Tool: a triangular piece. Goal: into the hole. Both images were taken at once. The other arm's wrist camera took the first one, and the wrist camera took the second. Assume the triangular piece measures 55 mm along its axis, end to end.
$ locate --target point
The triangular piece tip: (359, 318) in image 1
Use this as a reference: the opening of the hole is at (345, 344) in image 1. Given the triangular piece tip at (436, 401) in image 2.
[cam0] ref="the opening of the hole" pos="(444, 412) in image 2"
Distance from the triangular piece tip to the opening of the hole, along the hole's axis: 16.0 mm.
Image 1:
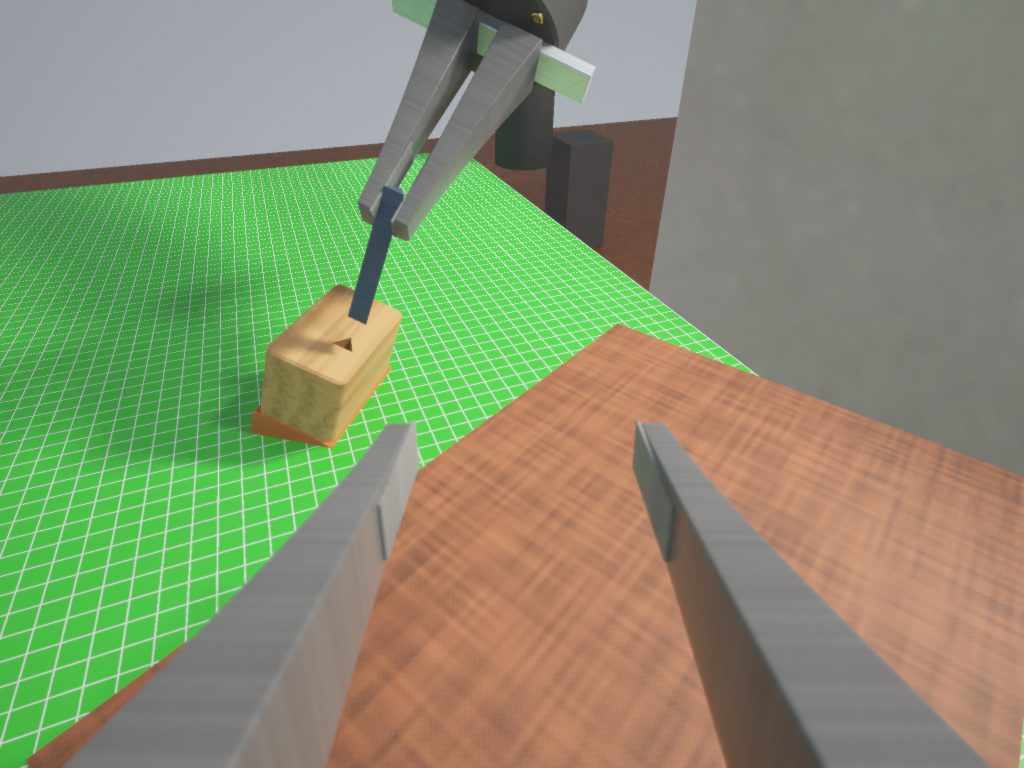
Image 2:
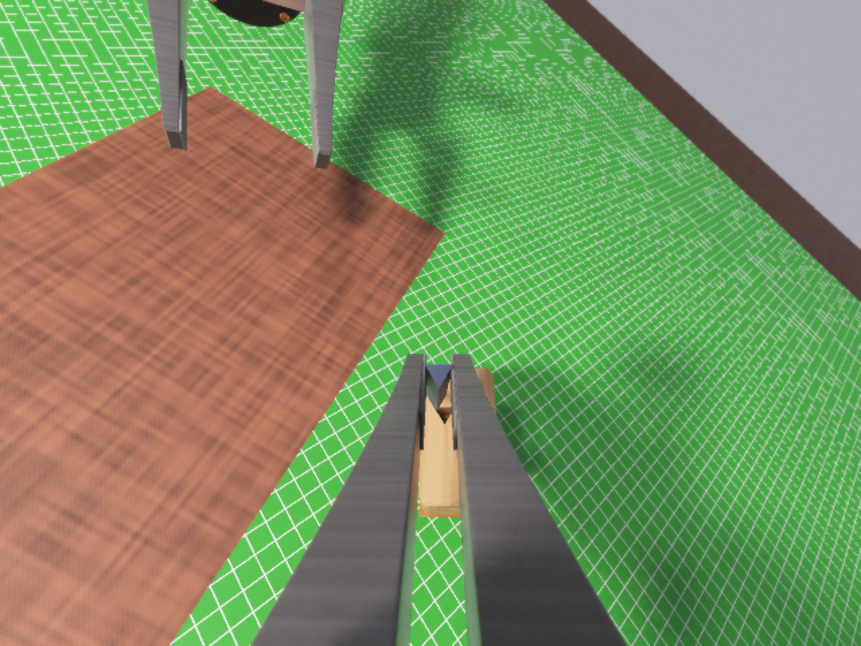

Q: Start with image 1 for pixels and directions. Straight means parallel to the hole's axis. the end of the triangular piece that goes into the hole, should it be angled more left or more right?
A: right
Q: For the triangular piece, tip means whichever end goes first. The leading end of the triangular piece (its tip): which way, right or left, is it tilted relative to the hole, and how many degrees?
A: Left, 3.0°
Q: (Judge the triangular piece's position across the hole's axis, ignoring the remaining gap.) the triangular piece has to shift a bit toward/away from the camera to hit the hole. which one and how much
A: away, 1.3 mm
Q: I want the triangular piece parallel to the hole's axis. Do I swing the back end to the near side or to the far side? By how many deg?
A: 10.4° to the near side
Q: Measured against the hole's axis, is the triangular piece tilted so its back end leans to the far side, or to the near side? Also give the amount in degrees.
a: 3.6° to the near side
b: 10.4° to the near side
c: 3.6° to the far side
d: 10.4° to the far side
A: d
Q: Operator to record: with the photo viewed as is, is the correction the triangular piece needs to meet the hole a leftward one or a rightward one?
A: Leftward
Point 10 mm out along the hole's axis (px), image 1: (348, 326)
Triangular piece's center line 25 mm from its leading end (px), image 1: (375, 264)
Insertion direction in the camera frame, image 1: [-0.34, 0.70, 0.62]
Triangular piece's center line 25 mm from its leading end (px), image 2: (437, 390)
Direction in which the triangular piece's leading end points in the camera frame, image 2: [0.00, 0.33, 0.94]
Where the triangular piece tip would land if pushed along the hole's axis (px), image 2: (436, 412)
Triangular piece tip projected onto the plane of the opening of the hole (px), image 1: (353, 347)
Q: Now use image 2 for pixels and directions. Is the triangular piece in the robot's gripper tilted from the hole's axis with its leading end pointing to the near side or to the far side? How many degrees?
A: 10.8° to the far side
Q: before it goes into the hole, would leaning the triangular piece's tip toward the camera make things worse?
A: no
